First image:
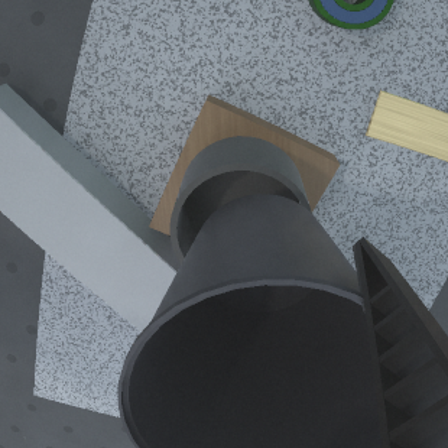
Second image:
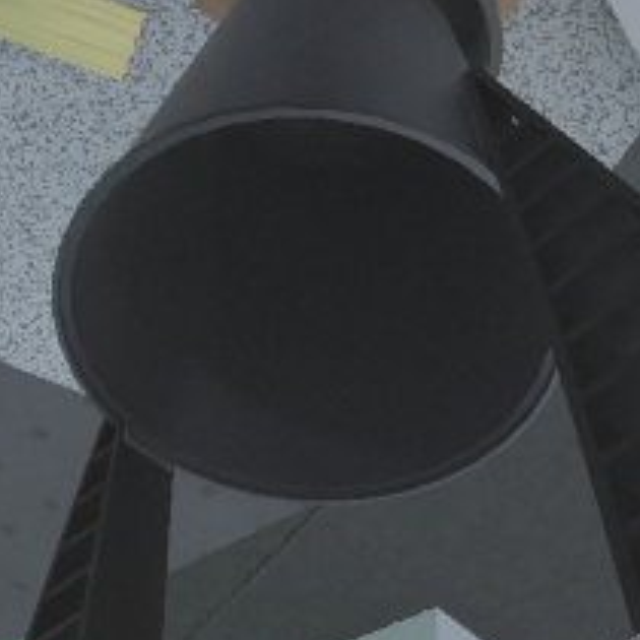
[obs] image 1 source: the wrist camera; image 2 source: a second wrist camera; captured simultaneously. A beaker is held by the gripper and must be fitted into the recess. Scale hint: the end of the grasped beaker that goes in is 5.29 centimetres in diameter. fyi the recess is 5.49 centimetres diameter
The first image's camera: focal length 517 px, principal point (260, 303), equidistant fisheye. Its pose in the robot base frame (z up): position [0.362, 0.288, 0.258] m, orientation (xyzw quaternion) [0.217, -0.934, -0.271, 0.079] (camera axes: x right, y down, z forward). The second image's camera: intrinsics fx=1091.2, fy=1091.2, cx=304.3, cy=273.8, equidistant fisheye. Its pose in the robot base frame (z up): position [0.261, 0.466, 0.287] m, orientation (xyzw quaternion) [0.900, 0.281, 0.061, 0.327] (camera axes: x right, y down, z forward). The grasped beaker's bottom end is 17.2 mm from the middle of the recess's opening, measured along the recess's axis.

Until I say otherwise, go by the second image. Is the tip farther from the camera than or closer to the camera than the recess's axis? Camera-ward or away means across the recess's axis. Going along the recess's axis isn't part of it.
Closer
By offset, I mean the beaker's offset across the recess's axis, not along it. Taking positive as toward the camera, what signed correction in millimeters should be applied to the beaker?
-3.2 mm
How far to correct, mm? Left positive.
-7.5 mm
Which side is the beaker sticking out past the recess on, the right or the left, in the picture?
left
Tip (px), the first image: (261, 257)
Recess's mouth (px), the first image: (241, 232)
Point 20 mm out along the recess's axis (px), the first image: (241, 254)
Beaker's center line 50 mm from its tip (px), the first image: (267, 332)
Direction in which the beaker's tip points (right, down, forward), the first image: [-0.03, -0.54, 0.84]
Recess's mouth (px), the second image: (371, 49)
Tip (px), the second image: (336, 70)
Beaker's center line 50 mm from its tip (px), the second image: (322, 202)
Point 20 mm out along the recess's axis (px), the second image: (369, 91)
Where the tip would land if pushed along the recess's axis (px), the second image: (340, 35)
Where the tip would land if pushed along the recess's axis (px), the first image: (260, 238)
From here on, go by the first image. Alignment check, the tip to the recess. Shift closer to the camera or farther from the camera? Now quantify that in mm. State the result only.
Closer, 2.8 mm
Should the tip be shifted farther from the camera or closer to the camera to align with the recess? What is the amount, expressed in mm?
Closer, 2.8 mm
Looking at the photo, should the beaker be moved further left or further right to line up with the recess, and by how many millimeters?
Further left, 7.6 mm
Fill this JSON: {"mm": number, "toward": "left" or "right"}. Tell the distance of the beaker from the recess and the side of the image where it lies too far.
{"mm": 7.6, "toward": "right"}
